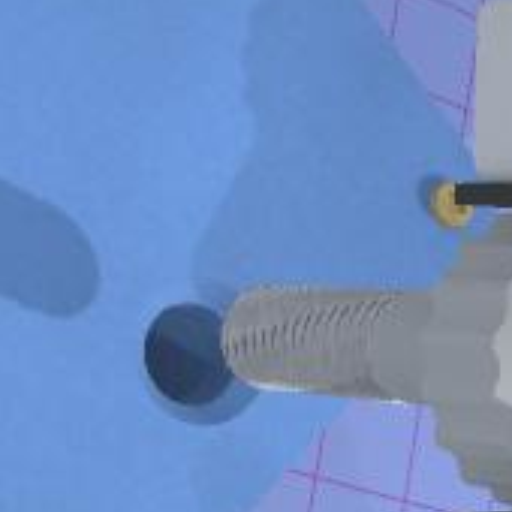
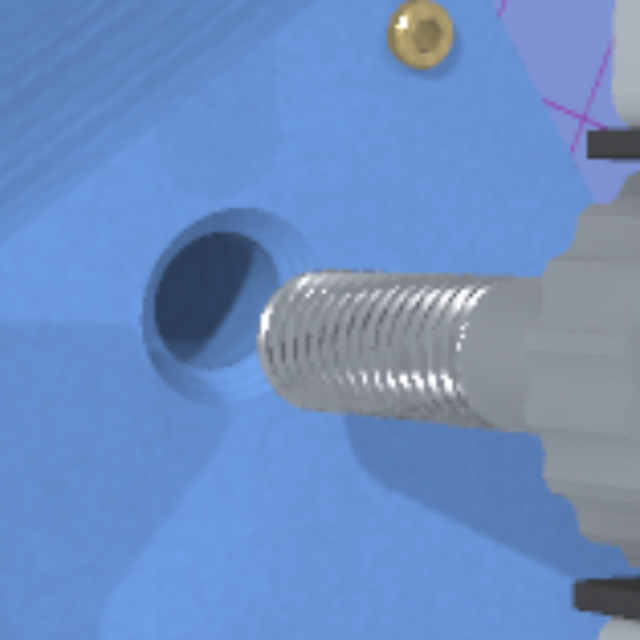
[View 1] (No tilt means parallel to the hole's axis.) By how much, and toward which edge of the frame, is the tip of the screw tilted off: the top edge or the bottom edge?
10° toward the top edge
